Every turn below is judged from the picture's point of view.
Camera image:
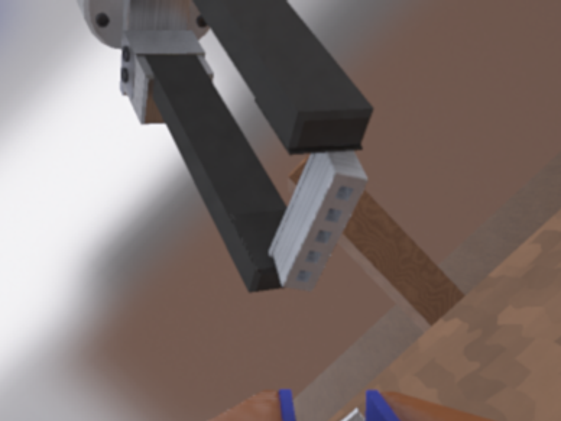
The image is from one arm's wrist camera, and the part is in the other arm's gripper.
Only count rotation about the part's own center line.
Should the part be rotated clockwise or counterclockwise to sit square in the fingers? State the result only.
counterclockwise
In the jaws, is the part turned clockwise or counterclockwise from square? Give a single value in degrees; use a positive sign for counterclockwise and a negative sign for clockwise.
-9
